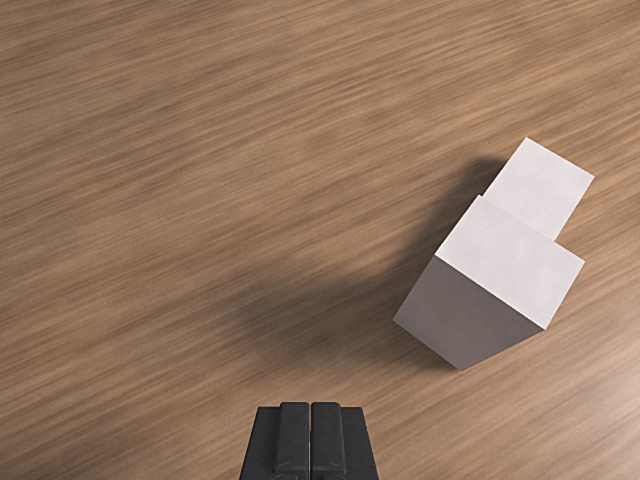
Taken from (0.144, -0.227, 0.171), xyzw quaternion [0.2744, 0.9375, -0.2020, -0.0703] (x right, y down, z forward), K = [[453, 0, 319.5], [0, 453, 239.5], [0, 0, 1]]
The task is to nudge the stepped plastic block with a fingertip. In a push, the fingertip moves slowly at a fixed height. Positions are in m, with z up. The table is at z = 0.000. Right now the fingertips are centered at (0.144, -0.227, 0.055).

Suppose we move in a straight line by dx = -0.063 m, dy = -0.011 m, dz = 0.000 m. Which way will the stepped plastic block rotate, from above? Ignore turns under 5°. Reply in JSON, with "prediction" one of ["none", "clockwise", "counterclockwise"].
{"prediction": "none"}
